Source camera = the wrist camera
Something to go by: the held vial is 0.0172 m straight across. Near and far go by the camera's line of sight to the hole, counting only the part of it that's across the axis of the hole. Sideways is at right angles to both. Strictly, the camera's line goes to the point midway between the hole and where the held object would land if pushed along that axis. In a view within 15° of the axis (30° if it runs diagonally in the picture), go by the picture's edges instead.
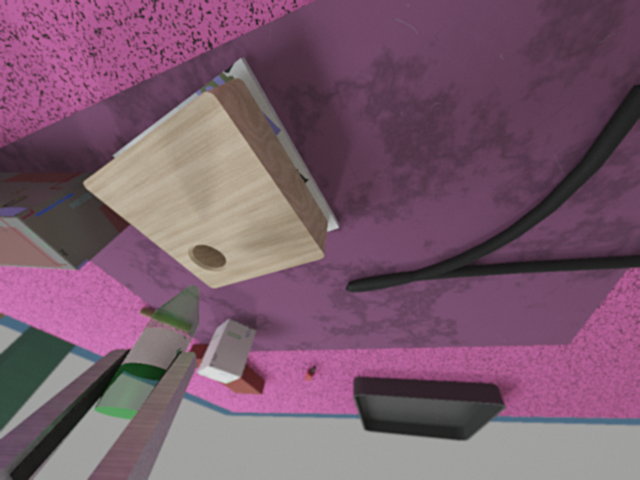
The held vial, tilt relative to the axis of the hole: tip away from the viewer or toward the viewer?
Away
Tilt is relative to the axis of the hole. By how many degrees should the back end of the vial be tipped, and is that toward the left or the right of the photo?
2.7°, toward the left.
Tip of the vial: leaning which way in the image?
Left
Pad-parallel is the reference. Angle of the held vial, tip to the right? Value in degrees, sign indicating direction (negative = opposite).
+1.3
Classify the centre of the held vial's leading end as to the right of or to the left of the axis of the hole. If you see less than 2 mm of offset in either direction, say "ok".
ok
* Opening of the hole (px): [208, 258]
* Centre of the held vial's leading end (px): [194, 287]
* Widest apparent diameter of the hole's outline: 36 px
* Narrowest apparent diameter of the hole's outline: 20 px
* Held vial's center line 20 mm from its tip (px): [172, 328]
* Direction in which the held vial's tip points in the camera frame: [0.04, -0.67, 0.74]
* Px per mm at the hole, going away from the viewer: 1.1
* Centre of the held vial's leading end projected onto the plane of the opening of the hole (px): [211, 259]
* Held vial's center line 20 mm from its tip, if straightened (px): [169, 328]
